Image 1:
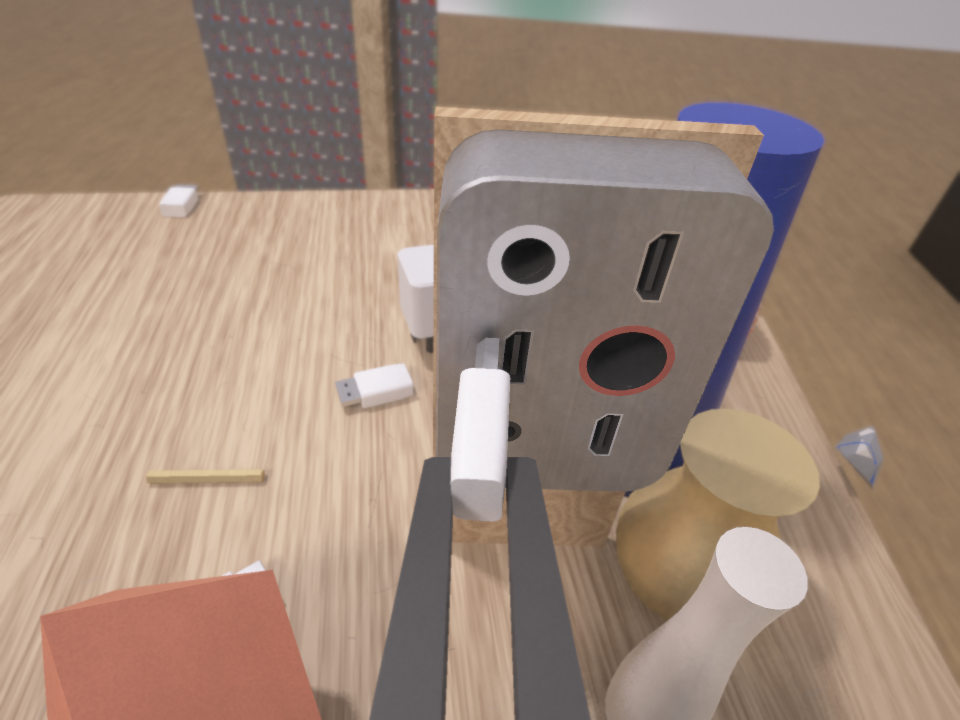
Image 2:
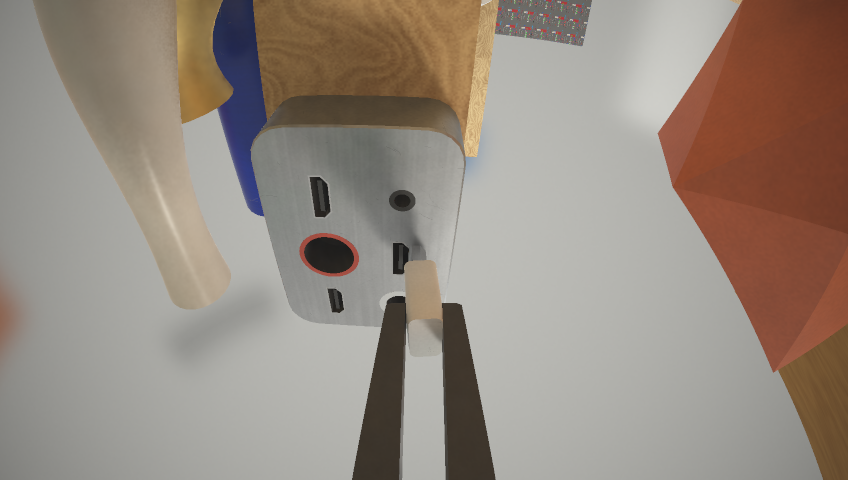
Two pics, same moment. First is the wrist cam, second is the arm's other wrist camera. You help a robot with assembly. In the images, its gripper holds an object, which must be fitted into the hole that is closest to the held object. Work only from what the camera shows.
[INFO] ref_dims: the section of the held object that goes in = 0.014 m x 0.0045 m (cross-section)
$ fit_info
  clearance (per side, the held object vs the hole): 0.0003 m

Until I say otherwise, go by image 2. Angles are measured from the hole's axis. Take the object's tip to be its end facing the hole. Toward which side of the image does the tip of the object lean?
Left
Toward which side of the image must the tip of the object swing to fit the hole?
Right
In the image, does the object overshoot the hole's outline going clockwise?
No.
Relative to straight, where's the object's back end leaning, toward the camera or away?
It's leaning toward the camera.
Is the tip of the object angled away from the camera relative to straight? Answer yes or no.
yes
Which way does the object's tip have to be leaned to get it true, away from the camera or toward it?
Toward
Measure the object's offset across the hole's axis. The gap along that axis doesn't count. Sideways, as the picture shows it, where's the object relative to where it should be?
Too far right
